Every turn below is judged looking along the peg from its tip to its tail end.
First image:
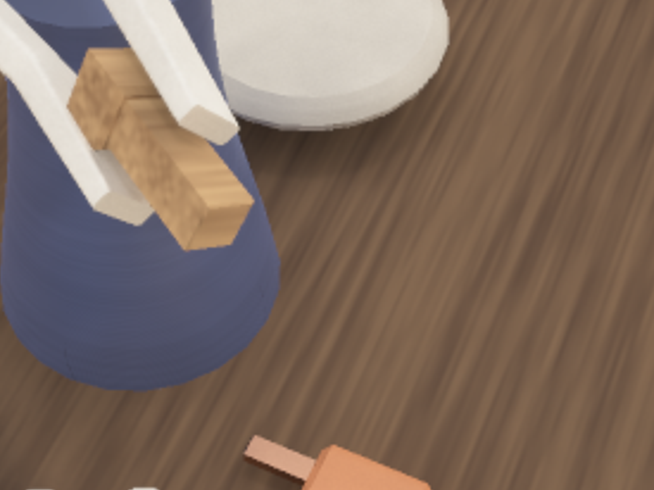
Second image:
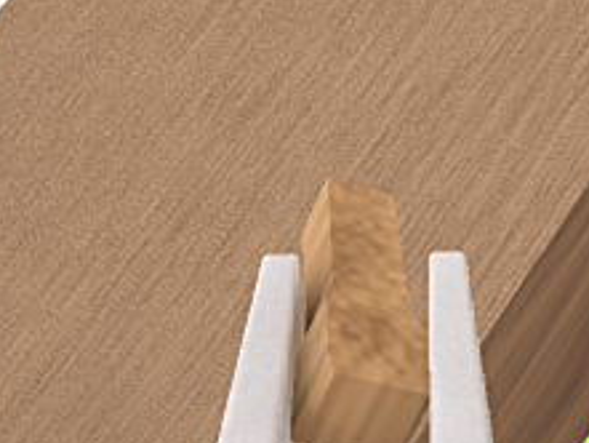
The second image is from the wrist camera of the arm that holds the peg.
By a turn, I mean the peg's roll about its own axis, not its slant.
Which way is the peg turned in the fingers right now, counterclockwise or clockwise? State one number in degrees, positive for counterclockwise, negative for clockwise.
23
